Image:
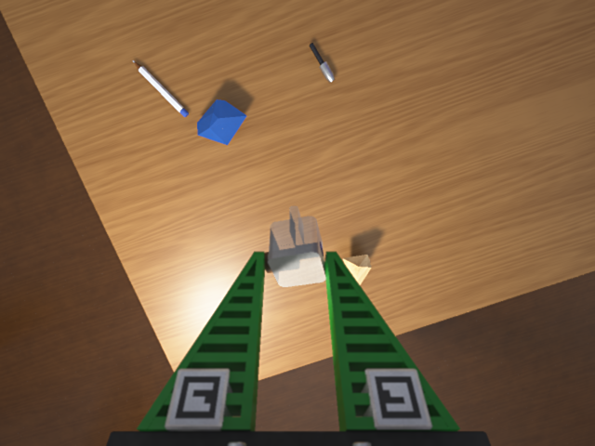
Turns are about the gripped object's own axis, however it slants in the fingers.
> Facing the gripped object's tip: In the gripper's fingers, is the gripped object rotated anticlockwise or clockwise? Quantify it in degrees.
Clockwise, 14°

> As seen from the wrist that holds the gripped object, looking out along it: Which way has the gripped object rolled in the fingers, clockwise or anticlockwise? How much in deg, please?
Anticlockwise, 14°
